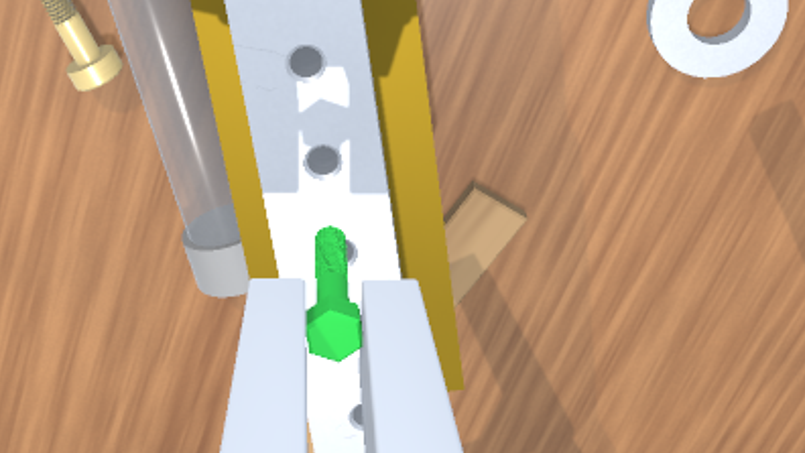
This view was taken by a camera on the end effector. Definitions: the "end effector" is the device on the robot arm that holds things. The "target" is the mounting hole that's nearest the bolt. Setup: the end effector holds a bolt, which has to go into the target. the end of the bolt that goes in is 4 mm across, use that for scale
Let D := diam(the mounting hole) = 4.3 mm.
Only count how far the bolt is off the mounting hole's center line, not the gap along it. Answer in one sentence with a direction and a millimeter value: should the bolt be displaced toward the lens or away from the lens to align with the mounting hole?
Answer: It should be displaced 3.6 mm toward the lens.
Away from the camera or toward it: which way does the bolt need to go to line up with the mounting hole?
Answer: toward
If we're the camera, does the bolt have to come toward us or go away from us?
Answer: toward us
